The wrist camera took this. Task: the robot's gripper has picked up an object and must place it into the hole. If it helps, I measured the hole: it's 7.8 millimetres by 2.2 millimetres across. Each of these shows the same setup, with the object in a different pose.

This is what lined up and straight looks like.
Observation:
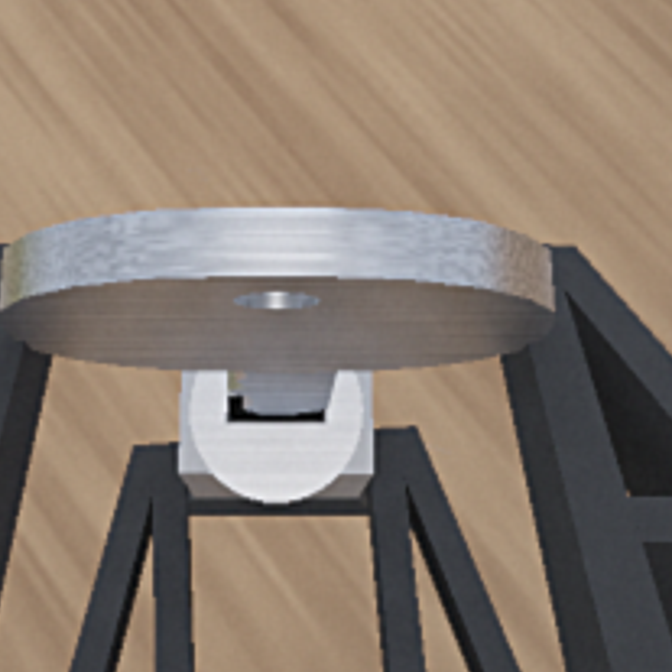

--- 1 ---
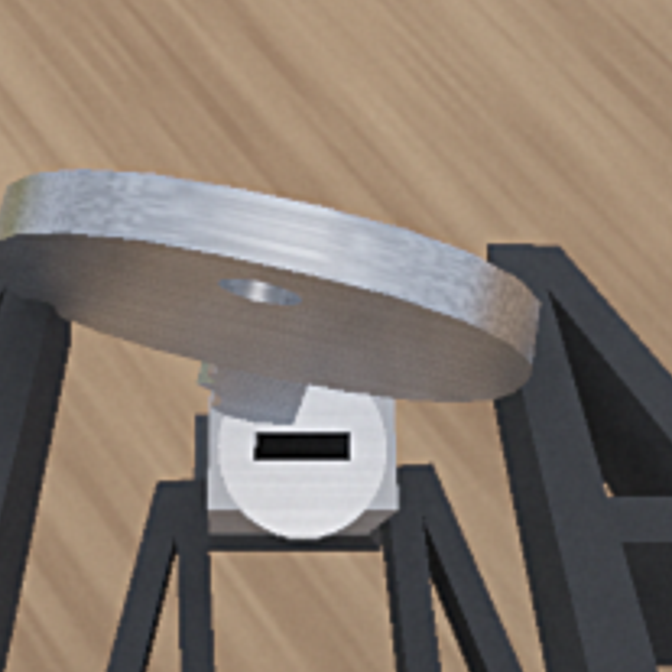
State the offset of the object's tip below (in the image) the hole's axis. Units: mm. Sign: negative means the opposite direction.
-1.7

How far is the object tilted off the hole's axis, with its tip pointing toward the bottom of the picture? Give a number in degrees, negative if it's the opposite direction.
-0.1

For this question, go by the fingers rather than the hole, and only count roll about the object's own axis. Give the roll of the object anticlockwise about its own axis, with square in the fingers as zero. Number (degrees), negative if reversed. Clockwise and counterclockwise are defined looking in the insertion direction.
-11.7

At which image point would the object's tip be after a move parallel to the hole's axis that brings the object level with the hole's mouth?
[241, 424]

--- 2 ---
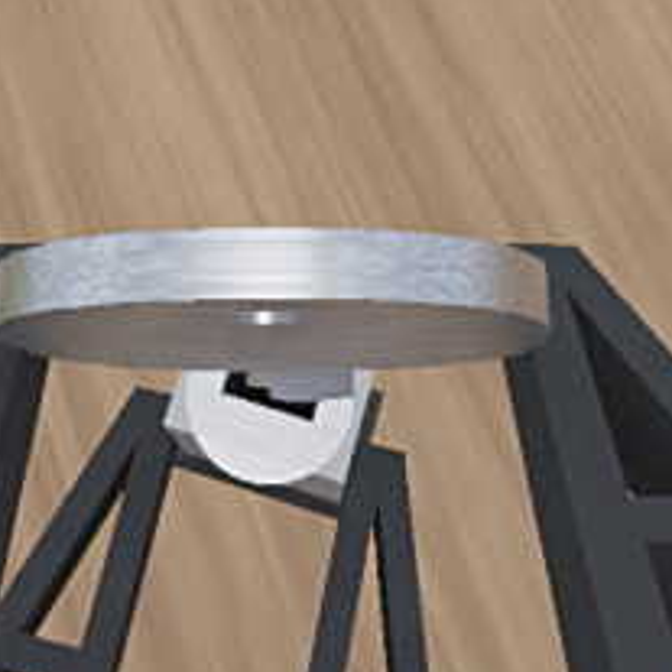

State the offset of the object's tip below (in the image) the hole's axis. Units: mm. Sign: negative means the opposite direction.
0.5

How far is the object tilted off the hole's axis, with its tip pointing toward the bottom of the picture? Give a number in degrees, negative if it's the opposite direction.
-1.3

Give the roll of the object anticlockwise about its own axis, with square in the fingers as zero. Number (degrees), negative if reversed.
0.1

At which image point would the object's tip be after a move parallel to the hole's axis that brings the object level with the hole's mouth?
[305, 400]

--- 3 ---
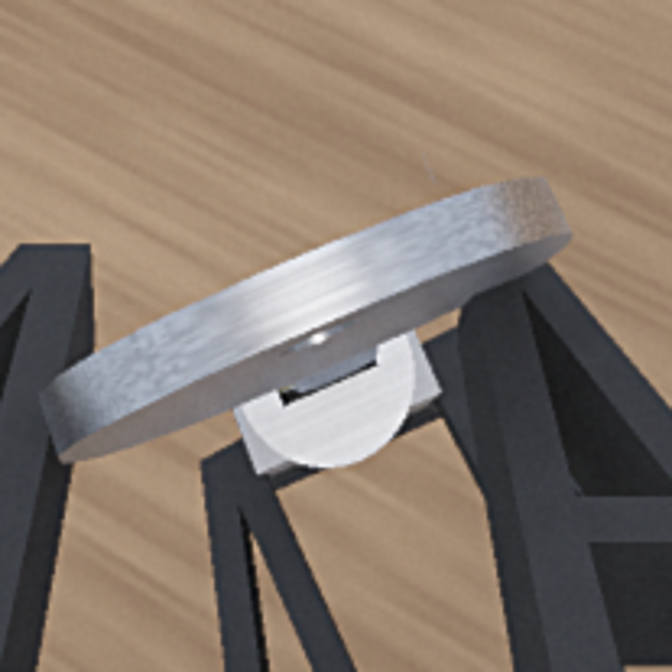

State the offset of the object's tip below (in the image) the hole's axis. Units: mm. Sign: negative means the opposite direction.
-0.1

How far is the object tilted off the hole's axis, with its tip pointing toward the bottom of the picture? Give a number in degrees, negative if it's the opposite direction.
-0.1

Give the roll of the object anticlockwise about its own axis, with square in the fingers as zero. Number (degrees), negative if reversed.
22.6

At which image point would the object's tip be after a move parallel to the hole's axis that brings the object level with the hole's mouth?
[324, 370]

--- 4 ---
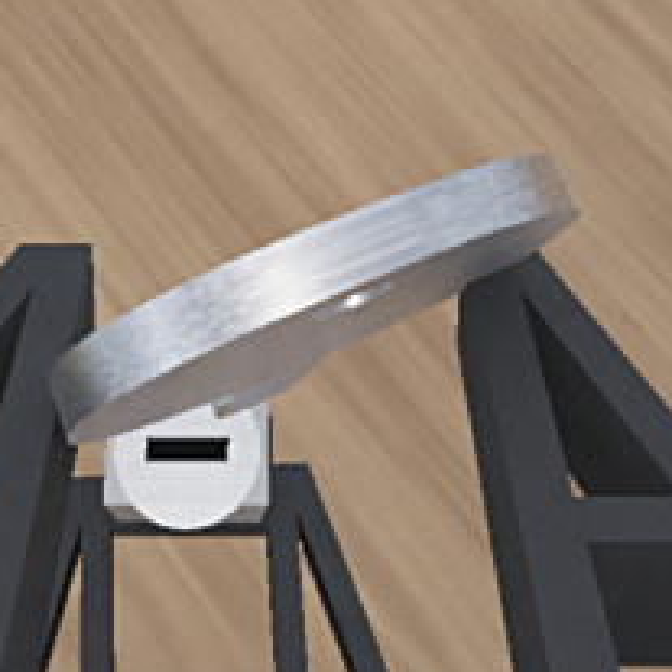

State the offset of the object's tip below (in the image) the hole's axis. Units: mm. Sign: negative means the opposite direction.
-0.8

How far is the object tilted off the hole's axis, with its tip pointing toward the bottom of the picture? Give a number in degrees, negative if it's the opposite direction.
-0.1

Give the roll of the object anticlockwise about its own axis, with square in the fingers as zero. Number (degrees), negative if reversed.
22.8

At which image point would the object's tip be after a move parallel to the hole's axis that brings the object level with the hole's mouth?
[231, 440]

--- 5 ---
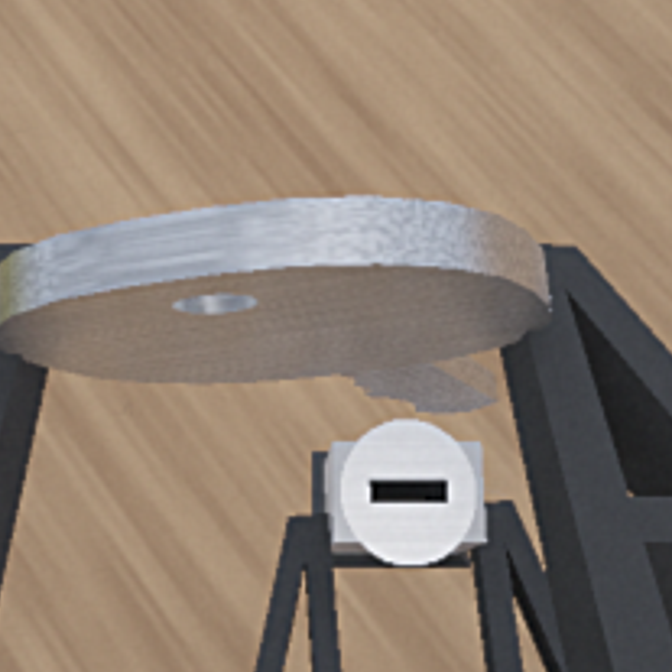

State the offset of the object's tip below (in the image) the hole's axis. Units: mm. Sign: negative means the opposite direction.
-3.2

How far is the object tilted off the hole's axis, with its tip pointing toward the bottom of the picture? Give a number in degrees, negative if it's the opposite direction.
0.3

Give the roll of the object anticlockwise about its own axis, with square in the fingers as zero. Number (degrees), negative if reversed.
3.5

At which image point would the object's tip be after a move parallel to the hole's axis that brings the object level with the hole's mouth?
[408, 456]
